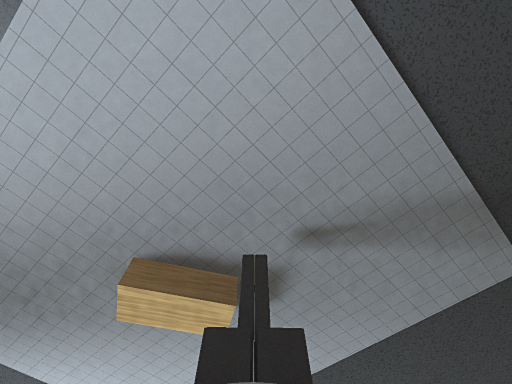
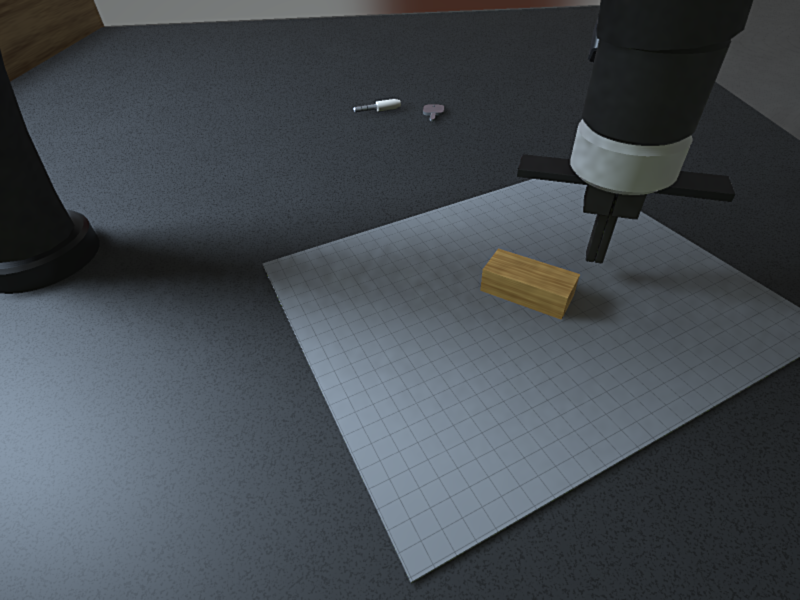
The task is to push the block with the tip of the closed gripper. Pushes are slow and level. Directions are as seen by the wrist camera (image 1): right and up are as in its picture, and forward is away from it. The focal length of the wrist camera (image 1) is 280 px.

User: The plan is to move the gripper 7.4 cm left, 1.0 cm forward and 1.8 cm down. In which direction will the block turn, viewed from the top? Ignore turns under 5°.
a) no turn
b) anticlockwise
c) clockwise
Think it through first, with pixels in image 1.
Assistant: The push goes from [254, 262] to [115, 291].
In image 1, it goes mostly left.
The center of mass is at [179, 298]. Projected to the push's height, it's at [177, 306].
The push's line passes above the center of mass.
Pushing left, above the center of mass, turns it counterclockwise.
Answer: b
